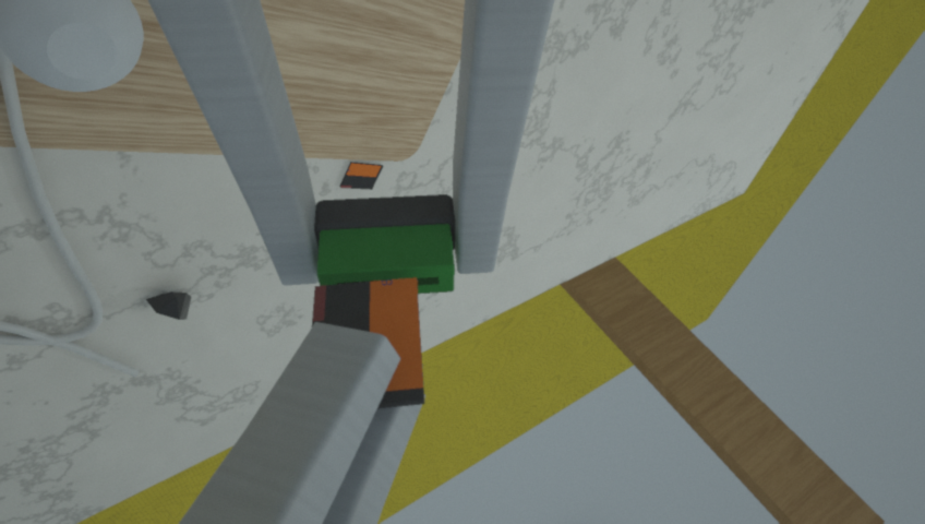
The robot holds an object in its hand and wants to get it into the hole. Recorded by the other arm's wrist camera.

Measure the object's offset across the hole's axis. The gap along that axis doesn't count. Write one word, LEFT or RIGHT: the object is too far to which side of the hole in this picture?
LEFT

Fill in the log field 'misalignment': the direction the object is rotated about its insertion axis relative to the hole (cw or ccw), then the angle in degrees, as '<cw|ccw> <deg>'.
ccw 2

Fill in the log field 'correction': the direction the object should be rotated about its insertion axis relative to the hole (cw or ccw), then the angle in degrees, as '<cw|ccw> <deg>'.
cw 2

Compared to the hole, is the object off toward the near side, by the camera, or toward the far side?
Toward the near side, 2 mm.

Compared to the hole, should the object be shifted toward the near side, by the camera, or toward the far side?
Toward the far side, 2 mm.

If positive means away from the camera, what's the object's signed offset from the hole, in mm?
-2 mm

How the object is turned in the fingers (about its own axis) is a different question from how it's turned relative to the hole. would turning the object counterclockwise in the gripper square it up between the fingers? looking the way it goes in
yes

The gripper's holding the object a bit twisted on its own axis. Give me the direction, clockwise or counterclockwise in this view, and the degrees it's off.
Clockwise, 15°

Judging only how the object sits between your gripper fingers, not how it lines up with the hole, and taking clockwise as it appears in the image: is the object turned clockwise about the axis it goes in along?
Yes
